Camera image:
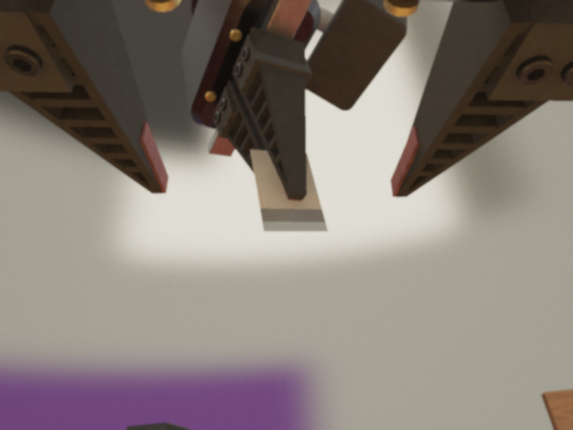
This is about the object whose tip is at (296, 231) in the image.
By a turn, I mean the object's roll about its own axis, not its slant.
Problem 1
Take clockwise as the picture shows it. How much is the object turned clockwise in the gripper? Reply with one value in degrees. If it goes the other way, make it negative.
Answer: -12

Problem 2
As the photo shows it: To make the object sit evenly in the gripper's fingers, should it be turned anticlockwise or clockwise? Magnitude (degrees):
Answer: 12 degrees clockwise

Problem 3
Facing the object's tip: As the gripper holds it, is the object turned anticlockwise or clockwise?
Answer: anticlockwise

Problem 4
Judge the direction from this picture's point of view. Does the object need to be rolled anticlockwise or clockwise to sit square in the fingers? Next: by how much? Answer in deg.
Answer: 12 degrees clockwise
